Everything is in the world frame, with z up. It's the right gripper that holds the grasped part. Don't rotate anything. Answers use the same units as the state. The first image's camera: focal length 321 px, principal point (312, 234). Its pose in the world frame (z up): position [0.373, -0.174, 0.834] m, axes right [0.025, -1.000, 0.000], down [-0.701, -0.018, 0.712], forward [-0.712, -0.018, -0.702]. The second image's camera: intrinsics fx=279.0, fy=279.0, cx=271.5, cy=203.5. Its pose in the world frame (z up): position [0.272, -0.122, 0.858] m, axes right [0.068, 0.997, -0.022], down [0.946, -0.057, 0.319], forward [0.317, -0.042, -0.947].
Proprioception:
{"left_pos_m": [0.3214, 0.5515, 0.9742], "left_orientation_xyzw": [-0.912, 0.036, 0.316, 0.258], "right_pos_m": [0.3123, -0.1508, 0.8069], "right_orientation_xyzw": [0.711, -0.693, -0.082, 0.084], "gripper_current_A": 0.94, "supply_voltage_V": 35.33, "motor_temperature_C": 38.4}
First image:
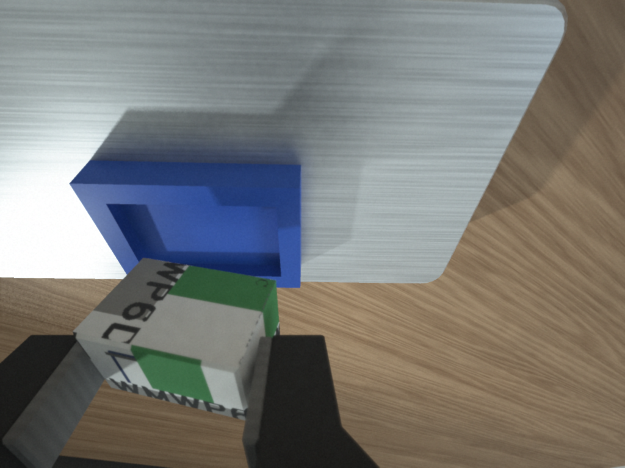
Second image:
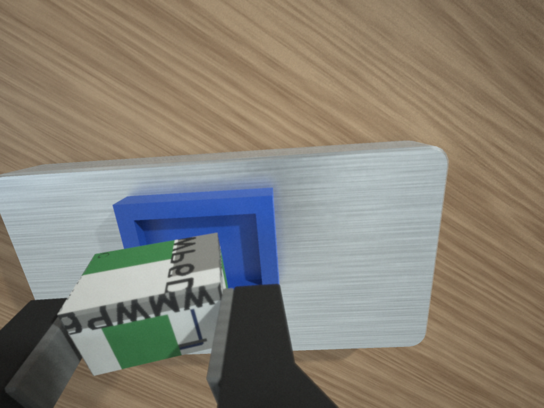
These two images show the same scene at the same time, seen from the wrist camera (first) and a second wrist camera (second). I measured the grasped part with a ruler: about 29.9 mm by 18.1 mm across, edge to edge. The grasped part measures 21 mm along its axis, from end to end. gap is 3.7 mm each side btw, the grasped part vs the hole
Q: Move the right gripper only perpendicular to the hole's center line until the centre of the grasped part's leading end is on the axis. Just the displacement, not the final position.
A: [0.0029, 0.0052, 0.0000]
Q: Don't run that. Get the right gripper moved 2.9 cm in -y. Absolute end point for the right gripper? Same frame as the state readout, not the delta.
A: [0.3123, -0.1798, 0.8069]
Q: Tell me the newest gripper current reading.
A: 0.94 A
